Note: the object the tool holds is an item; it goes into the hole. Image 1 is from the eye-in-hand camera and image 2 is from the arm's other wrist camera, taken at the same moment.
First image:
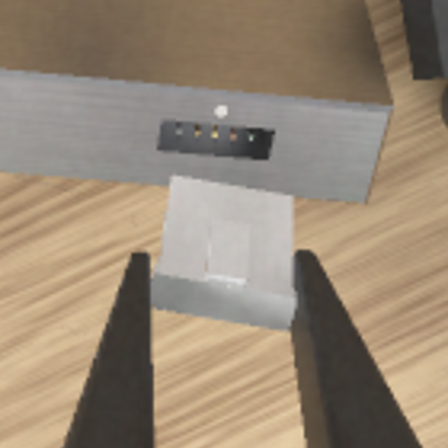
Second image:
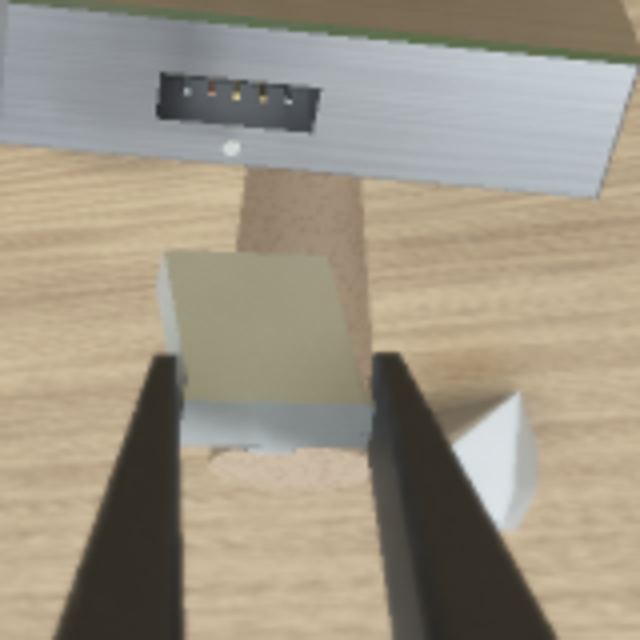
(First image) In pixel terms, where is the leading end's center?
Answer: (229, 199)

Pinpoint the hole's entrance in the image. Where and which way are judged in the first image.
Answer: (215, 140)

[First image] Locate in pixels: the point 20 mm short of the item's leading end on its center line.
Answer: (223, 282)

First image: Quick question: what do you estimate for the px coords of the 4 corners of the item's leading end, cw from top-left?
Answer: (172, 173), (293, 195), (285, 225), (166, 204)

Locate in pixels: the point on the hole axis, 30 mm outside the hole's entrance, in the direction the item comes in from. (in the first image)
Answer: (226, 256)

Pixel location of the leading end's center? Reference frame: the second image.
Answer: (241, 270)

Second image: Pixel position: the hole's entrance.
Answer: (238, 103)

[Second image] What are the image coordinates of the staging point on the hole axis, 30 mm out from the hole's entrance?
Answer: (249, 256)

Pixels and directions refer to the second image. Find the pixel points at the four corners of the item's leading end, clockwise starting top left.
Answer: (162, 247), (326, 254), (316, 293), (155, 287)

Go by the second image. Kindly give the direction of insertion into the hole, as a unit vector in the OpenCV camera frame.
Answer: [-0.03, -0.65, 0.76]

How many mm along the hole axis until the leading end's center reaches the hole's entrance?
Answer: 24 mm

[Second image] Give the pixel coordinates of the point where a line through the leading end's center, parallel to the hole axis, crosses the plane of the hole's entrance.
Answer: (232, 148)

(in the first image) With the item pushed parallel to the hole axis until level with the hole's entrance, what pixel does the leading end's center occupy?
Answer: (220, 108)

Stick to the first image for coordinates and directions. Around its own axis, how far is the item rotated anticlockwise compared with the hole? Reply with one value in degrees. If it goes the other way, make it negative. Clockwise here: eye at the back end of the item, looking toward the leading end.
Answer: -2

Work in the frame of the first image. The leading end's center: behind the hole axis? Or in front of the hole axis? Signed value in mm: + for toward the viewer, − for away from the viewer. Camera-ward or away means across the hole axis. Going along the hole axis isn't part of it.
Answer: 6

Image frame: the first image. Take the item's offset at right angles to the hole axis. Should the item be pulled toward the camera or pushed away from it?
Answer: pushed

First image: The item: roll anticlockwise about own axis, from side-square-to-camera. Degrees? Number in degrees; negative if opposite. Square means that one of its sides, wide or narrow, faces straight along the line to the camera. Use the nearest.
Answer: -7

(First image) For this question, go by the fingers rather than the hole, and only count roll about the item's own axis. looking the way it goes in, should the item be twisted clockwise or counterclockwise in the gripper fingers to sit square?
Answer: counterclockwise
